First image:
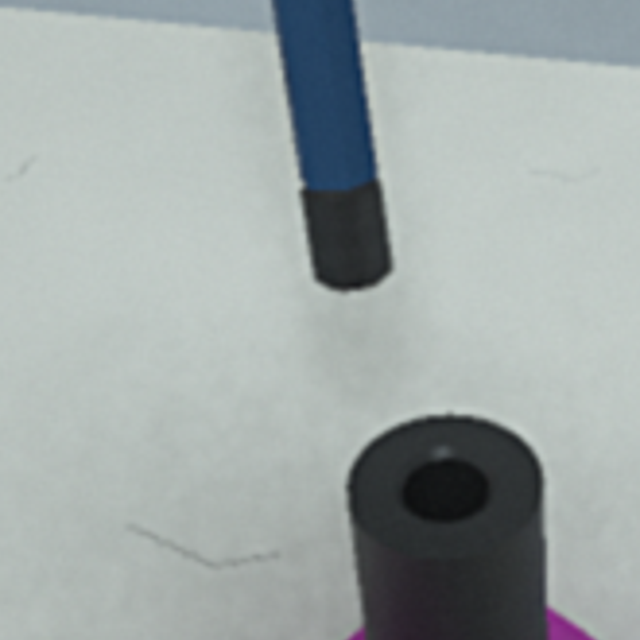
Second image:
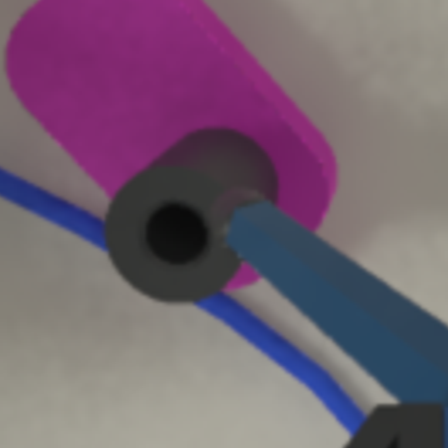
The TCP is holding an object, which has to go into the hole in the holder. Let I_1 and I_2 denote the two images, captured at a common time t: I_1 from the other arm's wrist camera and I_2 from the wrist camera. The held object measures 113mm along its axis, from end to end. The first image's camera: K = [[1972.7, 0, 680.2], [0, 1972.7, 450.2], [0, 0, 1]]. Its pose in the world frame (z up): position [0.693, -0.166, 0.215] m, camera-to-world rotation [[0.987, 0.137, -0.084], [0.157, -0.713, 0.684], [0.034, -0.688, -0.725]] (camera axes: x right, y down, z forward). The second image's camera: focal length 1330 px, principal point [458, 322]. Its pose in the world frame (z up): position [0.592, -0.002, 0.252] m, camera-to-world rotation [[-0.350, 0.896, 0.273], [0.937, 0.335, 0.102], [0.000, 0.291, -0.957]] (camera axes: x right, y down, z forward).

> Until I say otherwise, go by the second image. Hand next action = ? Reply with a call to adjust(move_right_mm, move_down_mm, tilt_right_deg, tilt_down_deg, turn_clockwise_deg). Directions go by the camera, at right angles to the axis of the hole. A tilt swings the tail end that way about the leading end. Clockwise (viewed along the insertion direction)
adjust(-12.9, 7.0, -21, 2, 0)
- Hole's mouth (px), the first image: [445, 484]
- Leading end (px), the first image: [354, 280]
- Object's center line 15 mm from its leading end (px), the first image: [334, 143]
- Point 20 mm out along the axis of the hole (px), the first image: [435, 350]
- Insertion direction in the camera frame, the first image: [-0.03, 0.69, 0.73]
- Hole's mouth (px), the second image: [175, 236]
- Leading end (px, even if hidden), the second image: [238, 217]
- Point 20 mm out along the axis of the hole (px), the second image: [145, 269]
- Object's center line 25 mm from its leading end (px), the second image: [283, 253]
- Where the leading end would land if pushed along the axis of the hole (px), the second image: [259, 190]
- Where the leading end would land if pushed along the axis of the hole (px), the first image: [369, 408]
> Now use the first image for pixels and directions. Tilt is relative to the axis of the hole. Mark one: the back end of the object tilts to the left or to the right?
left
